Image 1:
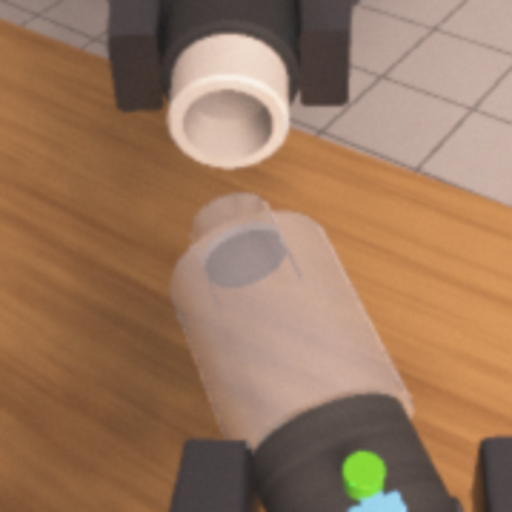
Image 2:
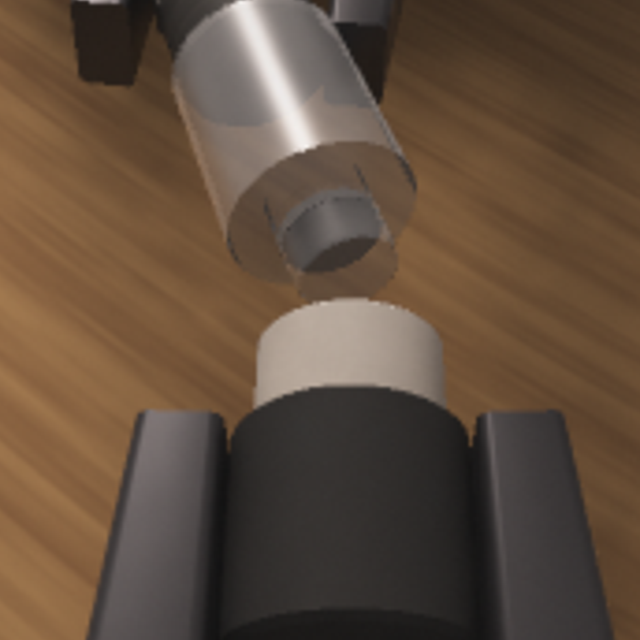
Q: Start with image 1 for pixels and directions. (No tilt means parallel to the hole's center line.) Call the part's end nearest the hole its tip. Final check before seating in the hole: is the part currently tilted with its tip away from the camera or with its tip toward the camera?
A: It is tilted with its tip 2° toward the camera.
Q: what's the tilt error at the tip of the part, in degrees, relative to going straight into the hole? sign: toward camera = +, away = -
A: +2°
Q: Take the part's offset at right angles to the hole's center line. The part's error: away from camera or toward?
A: Away from the camera.
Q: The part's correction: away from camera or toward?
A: Toward the camera.
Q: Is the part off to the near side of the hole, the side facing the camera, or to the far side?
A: far
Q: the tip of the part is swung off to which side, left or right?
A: left
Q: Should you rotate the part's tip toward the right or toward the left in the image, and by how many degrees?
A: Toward the right, 19°
